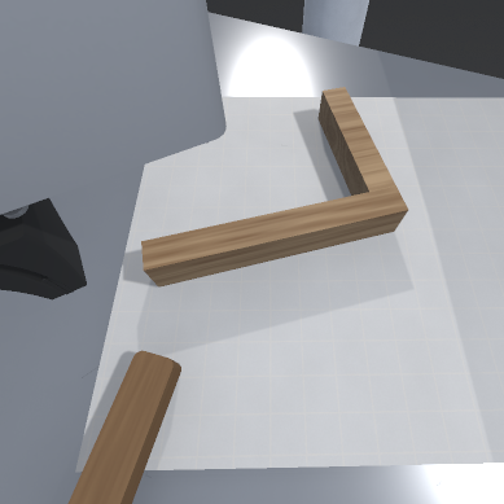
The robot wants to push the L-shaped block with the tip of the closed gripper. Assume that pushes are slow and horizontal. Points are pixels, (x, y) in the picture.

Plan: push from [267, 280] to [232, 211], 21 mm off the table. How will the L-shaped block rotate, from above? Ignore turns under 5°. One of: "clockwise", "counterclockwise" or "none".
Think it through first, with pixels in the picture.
In the picture, it goes mostly up.
The center of mass is at [309, 199]. Projected to the push's height, it's at [310, 191].
The push's line passes left of the center of mass.
Pushing up, left of the center of mass, turns it clockwise.
Answer: clockwise
